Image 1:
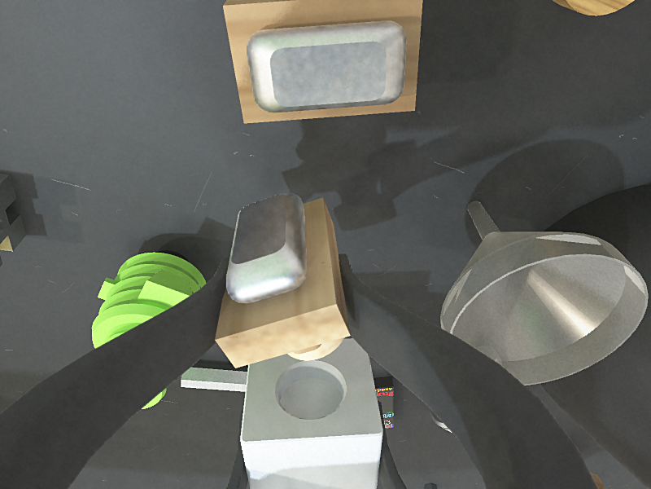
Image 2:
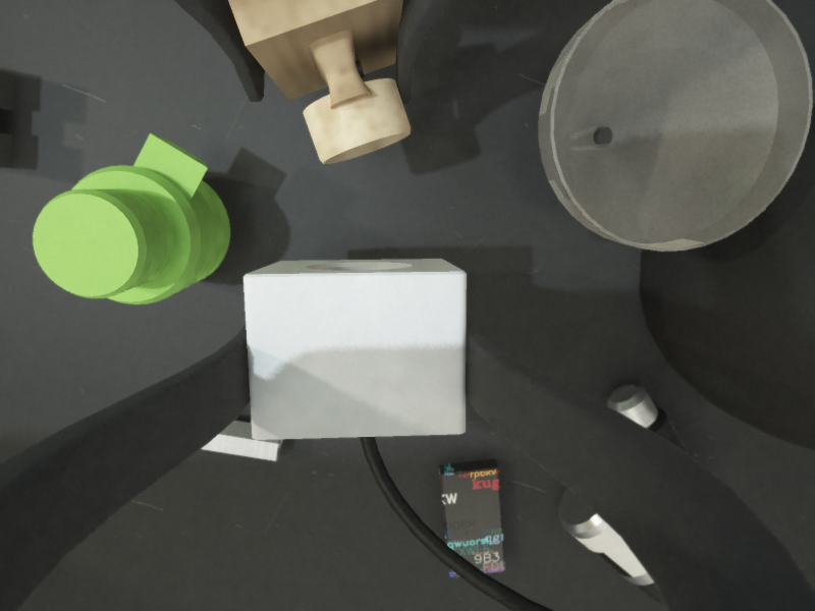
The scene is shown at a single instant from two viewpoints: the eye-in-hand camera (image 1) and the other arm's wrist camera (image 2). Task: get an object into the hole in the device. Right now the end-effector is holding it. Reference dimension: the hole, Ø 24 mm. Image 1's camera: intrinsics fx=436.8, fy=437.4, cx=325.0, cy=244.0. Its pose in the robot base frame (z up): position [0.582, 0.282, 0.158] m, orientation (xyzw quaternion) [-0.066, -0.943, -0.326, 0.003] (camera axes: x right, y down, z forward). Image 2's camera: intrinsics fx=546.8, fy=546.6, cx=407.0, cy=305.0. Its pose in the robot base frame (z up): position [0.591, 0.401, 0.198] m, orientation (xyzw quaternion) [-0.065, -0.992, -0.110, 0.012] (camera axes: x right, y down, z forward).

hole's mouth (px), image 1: (310, 388)
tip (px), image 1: (315, 333)
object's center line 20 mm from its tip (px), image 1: (293, 290)
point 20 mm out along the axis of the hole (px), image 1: (309, 349)
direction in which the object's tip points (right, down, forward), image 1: [0.32, 0.76, 0.56]
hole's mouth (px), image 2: (359, 265)
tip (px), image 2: (366, 148)
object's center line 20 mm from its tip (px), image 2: (337, 63)
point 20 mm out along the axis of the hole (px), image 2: (358, 182)
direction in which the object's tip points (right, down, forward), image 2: [0.32, 0.93, 0.18]
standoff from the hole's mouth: 28 mm
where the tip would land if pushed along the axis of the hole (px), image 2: (369, 265)
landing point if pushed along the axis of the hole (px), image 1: (317, 387)
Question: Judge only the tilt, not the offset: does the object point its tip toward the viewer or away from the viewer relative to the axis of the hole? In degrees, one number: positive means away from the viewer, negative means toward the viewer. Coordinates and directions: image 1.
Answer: 2
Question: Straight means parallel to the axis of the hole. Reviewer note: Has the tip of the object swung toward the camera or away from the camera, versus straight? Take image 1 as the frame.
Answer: The tip has swung 2° away from the camera.
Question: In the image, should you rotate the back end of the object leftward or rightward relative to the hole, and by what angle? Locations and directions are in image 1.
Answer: Rightward, 18°
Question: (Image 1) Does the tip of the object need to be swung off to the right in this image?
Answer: No.
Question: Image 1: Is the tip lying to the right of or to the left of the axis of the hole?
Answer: right
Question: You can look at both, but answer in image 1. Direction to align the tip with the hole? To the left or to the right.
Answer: left
